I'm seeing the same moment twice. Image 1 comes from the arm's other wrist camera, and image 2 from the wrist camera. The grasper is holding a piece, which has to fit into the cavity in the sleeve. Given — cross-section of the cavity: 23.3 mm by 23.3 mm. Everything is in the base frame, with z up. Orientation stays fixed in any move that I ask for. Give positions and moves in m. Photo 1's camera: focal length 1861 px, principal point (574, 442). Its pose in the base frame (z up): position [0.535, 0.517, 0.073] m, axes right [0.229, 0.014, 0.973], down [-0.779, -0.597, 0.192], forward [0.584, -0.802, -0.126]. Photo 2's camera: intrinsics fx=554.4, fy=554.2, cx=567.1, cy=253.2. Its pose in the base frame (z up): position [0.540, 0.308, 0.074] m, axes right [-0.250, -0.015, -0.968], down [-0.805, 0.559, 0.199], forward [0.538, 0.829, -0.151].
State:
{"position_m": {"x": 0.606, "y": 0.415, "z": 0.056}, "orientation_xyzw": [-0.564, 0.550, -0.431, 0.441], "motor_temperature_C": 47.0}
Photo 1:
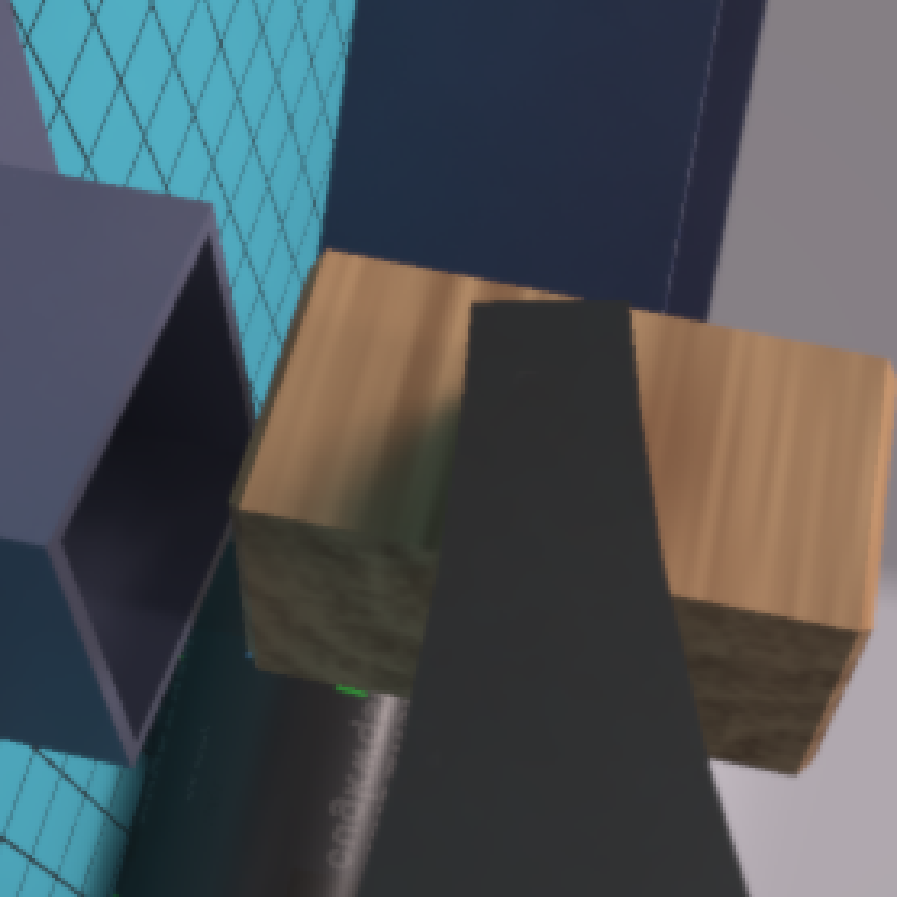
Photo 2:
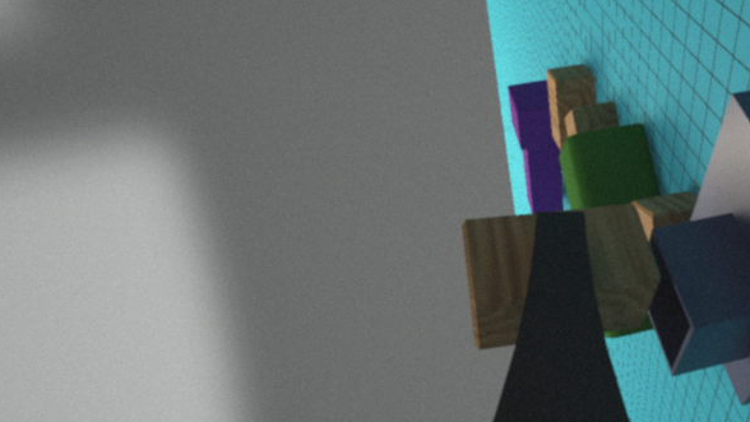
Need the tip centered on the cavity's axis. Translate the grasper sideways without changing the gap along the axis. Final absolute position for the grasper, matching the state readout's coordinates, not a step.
{"x": 0.598, "y": 0.421, "z": 0.056}
